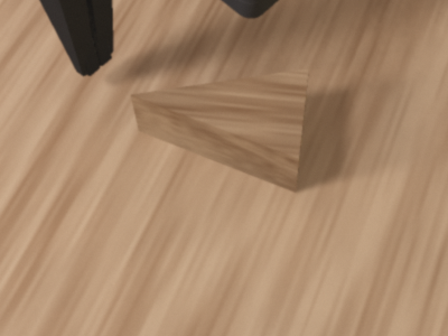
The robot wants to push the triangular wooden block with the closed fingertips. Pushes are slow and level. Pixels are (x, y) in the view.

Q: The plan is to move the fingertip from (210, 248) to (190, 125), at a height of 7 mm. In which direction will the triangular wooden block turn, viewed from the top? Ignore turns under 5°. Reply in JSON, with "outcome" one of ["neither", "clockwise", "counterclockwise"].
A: {"outcome": "clockwise"}
